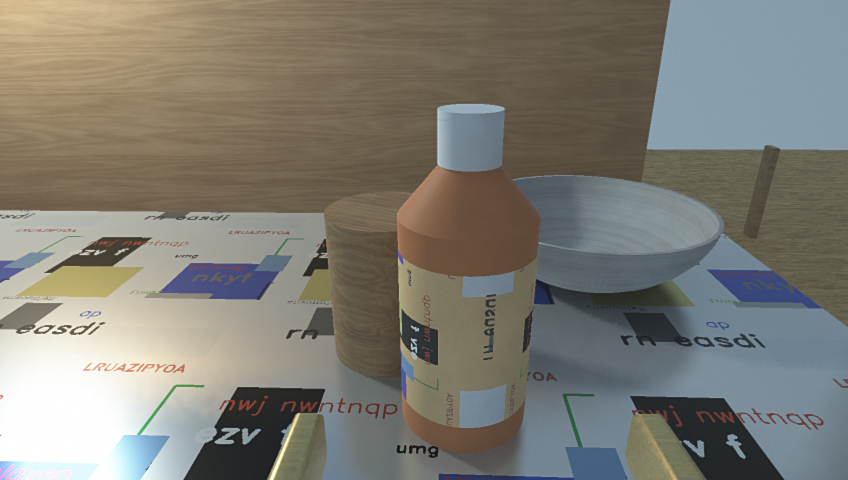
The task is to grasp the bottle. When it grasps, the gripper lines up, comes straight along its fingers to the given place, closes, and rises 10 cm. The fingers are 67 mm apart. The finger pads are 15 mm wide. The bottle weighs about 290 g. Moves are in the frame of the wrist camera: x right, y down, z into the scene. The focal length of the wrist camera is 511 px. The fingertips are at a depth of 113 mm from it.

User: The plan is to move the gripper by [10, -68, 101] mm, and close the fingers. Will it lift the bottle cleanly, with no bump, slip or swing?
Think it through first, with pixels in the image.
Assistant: Open fingertips: [396, 181] and [556, 180]
Their height above the table: 128 mm
Way in: clear.
The fingers overlap it by 11 mm from their tips.
They meet a corner or a slope.
That's too steep for friction to hold.
Answer: No.
